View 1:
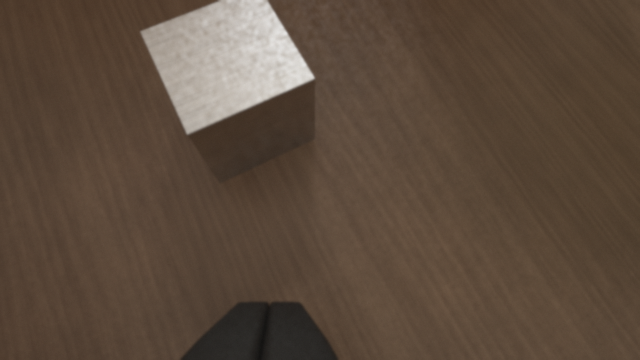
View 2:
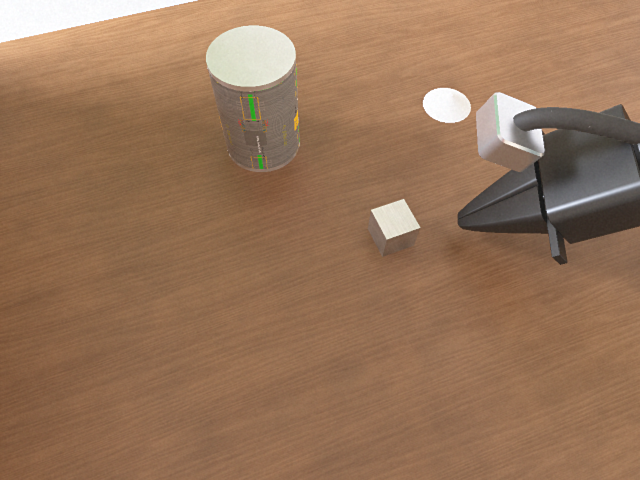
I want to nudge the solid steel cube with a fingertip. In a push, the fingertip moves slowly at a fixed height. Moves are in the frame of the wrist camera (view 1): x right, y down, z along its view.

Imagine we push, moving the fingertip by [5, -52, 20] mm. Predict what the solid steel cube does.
It slides, and turns counterclockwise by about 25° (seen from above).

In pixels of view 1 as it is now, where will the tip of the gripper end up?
[296, 93]

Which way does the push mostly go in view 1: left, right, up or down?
up

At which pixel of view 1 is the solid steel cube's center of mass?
[237, 91]

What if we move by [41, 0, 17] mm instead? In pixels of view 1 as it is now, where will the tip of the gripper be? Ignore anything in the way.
[435, 290]
